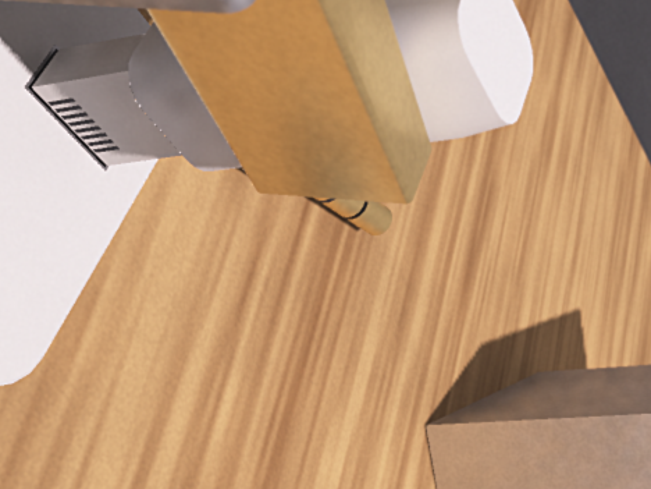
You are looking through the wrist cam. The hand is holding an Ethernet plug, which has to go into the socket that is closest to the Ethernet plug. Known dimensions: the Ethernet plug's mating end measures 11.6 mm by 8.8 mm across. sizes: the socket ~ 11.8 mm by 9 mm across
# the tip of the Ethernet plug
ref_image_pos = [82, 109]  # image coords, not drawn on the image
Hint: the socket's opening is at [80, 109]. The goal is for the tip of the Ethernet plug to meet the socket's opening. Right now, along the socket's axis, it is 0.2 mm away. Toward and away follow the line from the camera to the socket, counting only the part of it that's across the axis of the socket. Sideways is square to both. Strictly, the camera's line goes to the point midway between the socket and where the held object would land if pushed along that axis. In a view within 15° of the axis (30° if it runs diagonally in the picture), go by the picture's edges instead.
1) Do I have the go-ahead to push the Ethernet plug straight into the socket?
Yes. It's lined up and straight, so guide it straight in.
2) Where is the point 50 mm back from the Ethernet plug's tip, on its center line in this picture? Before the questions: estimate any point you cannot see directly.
[465, 47]
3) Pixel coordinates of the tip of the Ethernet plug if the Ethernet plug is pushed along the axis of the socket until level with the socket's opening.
[81, 109]
